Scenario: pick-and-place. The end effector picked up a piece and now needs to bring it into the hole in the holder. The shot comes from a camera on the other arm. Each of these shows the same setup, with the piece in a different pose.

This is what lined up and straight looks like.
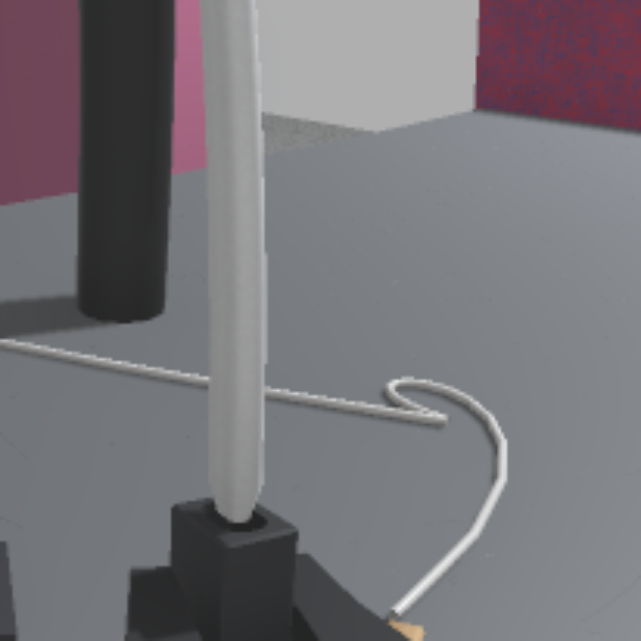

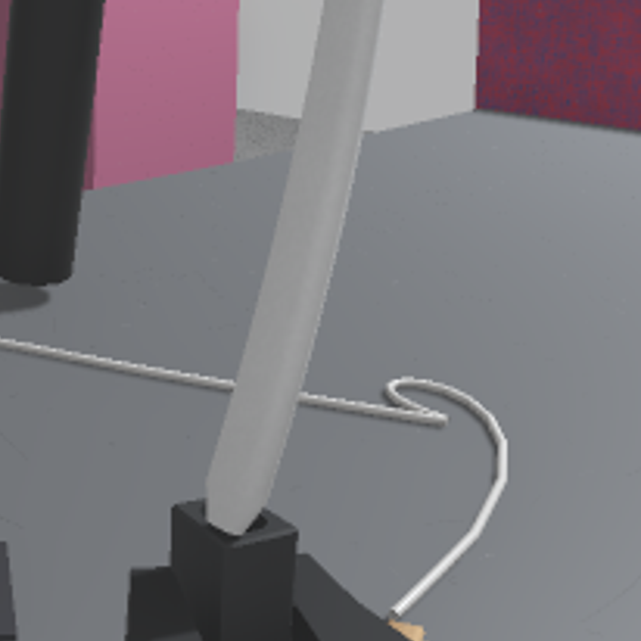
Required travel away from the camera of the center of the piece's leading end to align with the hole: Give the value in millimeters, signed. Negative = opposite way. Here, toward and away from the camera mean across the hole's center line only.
4.4
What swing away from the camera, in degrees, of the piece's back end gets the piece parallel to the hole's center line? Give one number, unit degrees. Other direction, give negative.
-8
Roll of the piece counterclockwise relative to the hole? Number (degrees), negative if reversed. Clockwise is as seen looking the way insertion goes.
10
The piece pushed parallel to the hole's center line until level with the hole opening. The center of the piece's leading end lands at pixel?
[224, 531]

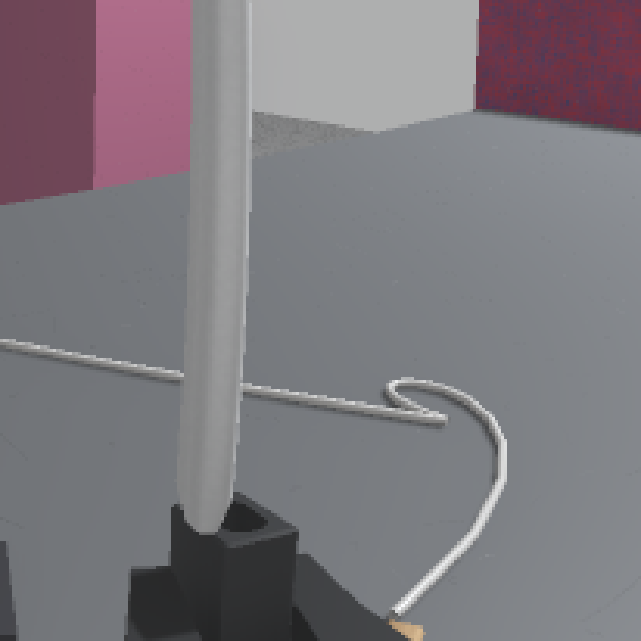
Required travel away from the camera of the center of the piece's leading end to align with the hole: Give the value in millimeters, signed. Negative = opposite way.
7.8
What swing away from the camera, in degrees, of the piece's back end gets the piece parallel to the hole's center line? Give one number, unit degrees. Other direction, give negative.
3
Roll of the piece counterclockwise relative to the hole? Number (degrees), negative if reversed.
-2
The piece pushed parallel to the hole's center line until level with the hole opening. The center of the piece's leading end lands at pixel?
[200, 544]

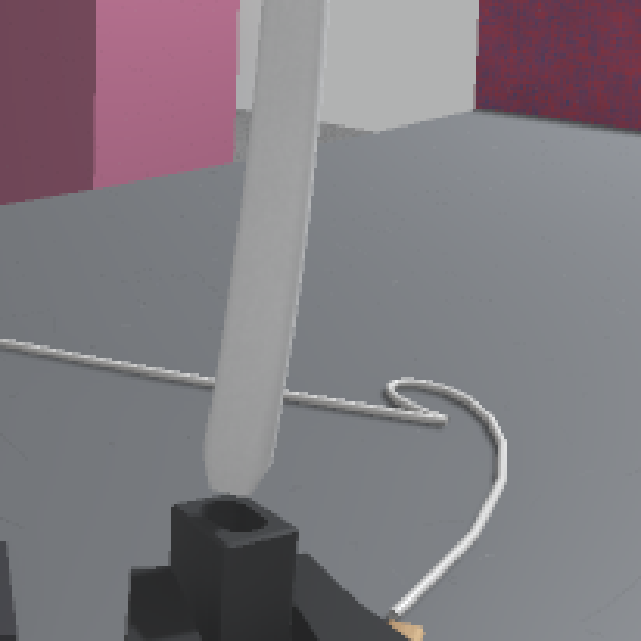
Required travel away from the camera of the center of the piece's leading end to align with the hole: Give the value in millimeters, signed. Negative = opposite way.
-0.2
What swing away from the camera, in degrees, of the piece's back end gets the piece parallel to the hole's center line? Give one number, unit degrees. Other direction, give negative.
-9
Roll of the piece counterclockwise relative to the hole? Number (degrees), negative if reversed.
33
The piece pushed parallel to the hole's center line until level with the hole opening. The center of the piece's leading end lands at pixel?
[229, 515]

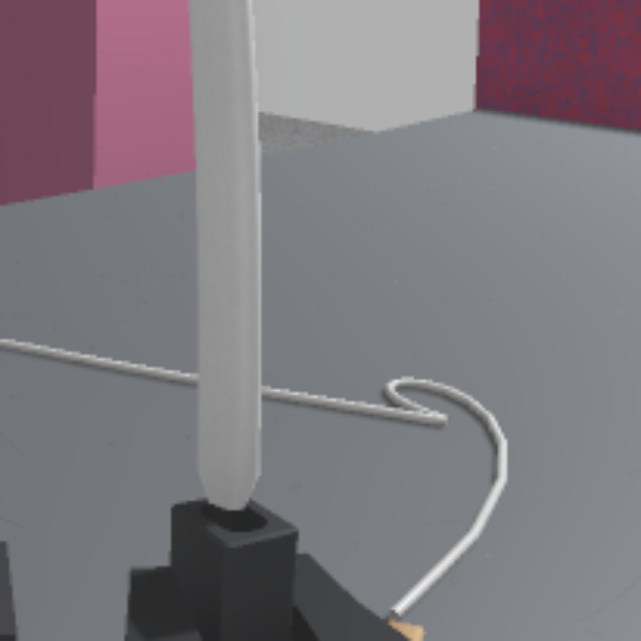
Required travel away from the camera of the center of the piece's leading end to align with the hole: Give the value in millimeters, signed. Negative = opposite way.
-2.8
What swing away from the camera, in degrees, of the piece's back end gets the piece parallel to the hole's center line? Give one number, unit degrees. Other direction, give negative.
0
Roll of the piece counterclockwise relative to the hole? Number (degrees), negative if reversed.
18
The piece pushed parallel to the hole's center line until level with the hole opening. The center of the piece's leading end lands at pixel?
[226, 506]
